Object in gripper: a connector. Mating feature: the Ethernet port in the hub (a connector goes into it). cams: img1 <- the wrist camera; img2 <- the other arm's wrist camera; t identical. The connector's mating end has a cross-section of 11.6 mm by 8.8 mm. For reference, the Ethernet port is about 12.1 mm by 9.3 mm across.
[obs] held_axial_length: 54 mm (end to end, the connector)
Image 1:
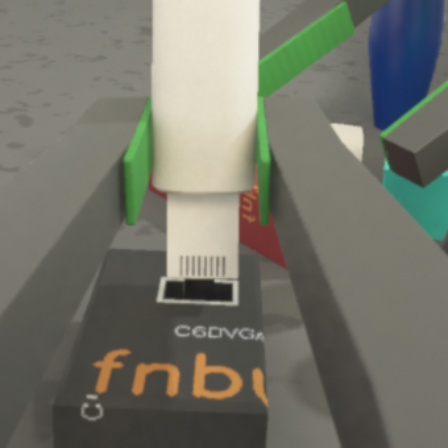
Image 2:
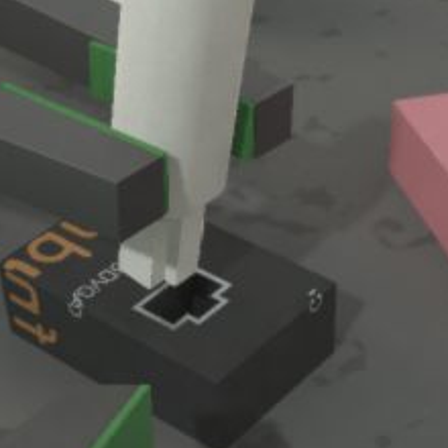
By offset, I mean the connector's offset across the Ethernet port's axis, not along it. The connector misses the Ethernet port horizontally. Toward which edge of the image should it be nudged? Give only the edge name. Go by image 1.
left
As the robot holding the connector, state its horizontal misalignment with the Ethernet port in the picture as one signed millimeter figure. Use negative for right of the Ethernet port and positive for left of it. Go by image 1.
-0.7 mm
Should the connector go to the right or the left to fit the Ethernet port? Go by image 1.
It should go to the left.
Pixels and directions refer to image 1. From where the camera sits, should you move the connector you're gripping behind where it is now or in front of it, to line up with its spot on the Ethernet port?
Behind
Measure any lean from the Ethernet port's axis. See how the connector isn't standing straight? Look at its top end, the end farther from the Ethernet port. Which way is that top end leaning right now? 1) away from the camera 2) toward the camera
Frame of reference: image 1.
1
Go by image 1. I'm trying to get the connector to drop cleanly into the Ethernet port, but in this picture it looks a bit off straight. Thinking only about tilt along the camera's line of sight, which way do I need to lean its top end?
Toward the camera
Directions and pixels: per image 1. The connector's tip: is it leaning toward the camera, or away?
toward
